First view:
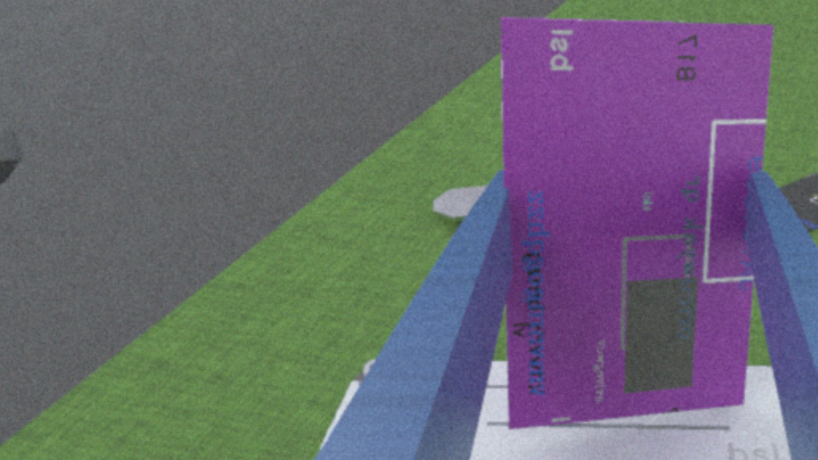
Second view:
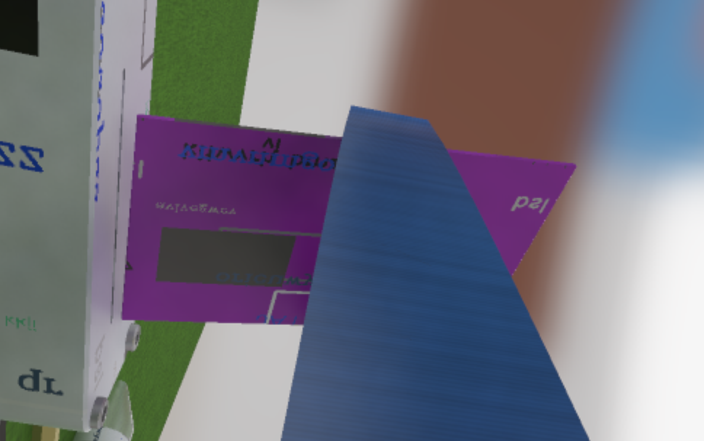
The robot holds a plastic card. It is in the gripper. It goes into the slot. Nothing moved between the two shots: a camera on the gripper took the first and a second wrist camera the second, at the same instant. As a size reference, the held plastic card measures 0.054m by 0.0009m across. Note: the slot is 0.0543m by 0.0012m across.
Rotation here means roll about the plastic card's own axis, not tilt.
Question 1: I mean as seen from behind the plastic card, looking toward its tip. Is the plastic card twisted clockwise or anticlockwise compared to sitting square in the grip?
anticlockwise

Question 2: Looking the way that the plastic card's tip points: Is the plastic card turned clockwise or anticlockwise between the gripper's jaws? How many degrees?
anticlockwise, 14°

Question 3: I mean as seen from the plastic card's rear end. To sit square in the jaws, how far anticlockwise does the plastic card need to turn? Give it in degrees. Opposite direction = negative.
-14
